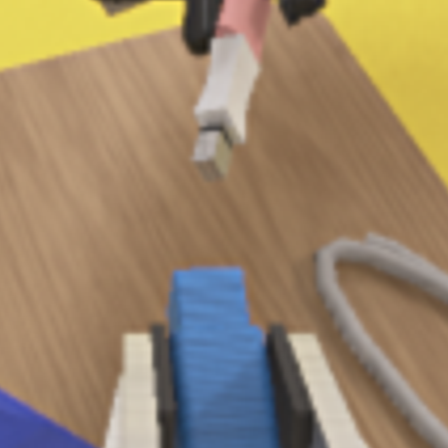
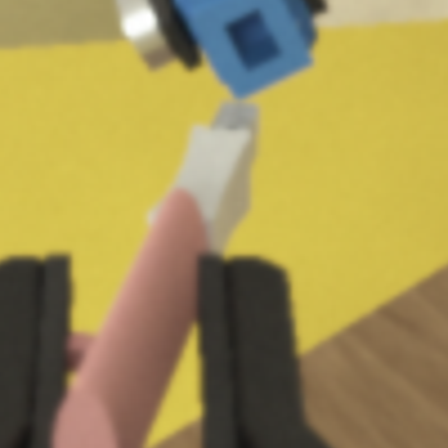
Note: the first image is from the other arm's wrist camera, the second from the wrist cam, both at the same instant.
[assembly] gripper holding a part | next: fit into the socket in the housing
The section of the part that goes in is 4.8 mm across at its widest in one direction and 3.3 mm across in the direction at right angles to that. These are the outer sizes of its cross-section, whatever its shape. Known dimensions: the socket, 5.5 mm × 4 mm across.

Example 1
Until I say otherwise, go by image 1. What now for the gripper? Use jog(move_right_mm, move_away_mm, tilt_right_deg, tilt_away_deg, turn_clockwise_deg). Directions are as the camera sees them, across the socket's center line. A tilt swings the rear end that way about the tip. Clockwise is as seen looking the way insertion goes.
jog(-2.9, -1.2, -16, -3, -28)
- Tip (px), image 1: [208, 170]
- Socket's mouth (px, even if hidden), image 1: [203, 291]
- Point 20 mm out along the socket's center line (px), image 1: [188, 174]
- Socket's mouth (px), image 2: [252, 40]
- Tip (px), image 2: [241, 125]
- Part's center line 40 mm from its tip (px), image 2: [129, 374]
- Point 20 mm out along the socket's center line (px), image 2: [267, 100]
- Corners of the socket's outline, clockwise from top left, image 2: [223, 26], [258, 8], [282, 54], [247, 72]
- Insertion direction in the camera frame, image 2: [0.00, -0.35, 0.94]
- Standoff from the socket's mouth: 21 mm
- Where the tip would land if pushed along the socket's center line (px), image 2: [228, 59]
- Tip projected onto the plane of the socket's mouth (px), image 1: [226, 293]
